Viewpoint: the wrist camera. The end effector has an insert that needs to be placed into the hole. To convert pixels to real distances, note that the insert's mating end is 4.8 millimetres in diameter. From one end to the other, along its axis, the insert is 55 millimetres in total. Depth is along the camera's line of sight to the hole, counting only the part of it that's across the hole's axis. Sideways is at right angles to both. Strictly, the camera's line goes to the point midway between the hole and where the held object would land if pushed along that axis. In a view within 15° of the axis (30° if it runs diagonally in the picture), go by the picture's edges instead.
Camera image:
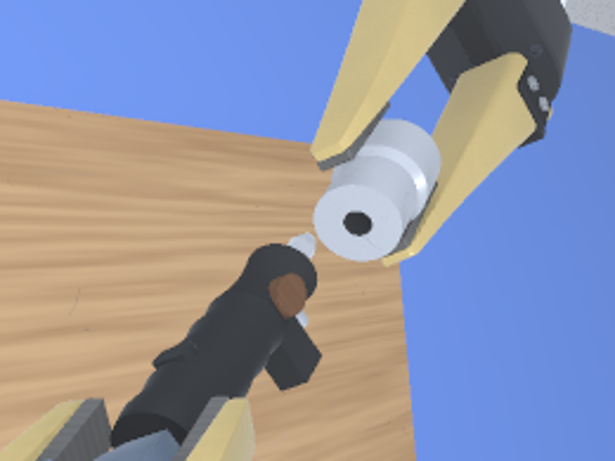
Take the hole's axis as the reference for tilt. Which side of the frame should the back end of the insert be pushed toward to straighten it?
Right
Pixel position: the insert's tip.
[308, 239]
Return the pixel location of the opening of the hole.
[357, 223]
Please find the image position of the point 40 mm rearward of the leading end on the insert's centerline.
[153, 448]
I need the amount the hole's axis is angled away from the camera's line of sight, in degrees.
42°
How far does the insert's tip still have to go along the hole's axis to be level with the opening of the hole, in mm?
8.1 mm
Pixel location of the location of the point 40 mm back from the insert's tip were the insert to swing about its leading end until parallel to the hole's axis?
[166, 449]
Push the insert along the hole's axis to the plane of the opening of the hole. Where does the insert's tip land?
[326, 211]
